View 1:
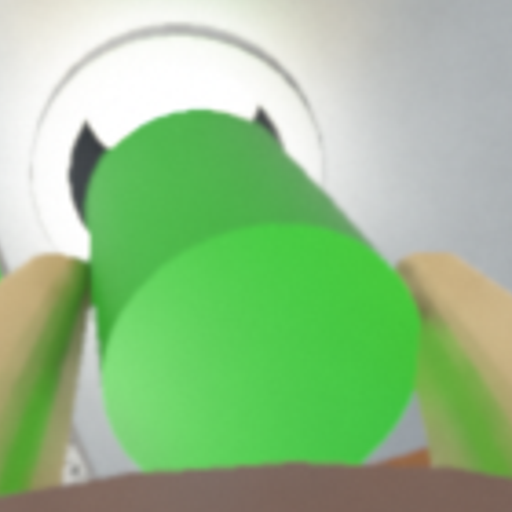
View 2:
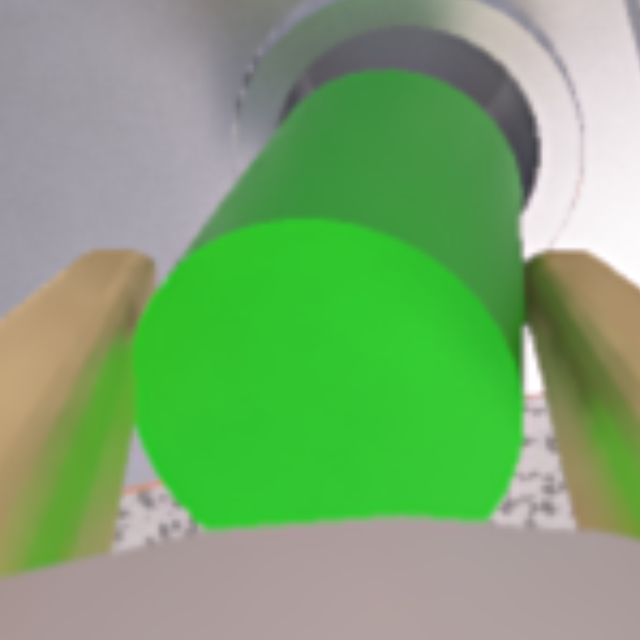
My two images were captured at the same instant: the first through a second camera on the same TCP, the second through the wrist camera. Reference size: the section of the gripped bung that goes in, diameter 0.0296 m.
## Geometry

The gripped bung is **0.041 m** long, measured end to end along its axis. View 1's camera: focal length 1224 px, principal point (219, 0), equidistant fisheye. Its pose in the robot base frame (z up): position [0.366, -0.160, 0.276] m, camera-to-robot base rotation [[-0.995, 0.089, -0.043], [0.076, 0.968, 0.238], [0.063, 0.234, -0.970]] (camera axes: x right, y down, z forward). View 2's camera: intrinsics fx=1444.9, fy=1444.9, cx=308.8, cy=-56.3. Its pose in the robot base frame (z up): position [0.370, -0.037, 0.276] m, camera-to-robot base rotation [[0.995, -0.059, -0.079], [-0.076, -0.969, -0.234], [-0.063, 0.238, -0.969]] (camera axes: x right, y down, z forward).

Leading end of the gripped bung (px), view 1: (193, 208)
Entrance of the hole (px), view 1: (178, 177)
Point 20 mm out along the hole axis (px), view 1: (183, 239)
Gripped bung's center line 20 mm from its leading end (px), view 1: (223, 277)
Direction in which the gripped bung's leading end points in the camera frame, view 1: [-0.19, -0.23, 0.96]
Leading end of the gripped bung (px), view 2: (391, 191)
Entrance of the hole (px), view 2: (406, 153)
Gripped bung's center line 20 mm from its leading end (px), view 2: (363, 279)
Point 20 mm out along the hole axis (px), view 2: (407, 230)
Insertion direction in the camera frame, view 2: [0.06, -0.24, 0.97]
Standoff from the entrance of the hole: 11 mm
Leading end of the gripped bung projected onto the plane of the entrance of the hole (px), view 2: (392, 153)
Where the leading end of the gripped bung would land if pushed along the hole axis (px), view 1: (189, 176)
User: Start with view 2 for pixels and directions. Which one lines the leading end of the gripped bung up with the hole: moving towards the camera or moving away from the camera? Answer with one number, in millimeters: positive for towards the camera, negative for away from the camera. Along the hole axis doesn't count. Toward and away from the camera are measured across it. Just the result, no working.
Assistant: 0
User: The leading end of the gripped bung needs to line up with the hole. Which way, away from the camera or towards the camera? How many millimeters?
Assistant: 0 mm
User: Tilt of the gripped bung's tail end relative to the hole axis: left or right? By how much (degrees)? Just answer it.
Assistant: 7° left
